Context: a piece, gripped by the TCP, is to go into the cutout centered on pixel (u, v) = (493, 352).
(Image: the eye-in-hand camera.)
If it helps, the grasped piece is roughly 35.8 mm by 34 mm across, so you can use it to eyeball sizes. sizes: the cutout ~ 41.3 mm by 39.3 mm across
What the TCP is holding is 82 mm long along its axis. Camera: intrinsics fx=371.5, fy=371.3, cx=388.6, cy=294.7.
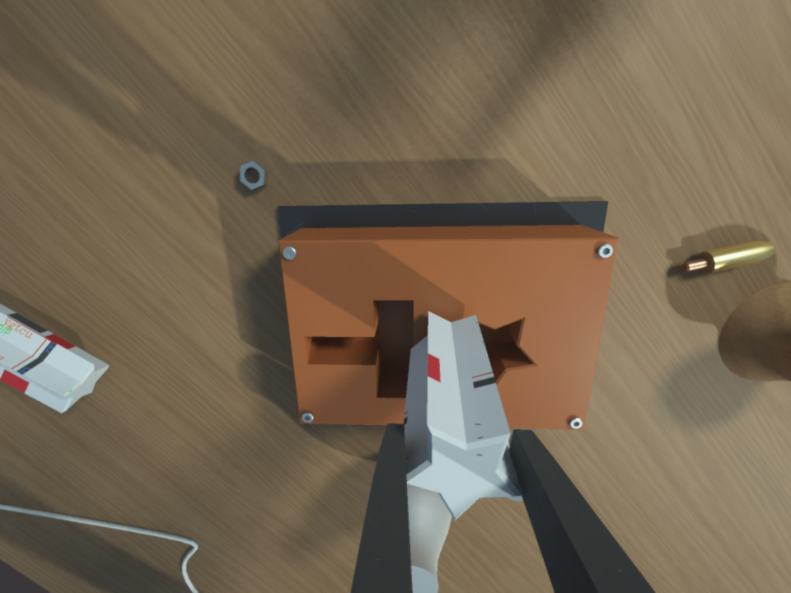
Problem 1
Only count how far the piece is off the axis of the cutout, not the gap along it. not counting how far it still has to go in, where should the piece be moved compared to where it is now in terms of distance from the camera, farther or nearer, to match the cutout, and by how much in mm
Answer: farther, 14.1 mm

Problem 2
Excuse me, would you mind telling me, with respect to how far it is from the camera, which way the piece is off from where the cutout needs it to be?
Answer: Too near the camera

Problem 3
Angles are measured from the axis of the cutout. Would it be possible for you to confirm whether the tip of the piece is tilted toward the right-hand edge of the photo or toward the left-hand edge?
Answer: It is tilted toward the right-hand edge.

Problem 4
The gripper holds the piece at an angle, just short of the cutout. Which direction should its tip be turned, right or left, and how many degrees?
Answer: Left, 3 degrees

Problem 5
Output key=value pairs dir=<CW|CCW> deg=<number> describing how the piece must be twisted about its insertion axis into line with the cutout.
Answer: dir=CCW deg=4

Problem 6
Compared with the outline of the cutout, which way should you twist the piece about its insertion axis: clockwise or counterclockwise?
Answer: Twist it counterclockwise.

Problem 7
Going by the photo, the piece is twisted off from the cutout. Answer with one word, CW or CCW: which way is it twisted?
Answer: CW

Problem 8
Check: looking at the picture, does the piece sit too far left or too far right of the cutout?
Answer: Too far left

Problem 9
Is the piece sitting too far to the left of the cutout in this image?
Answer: Yes
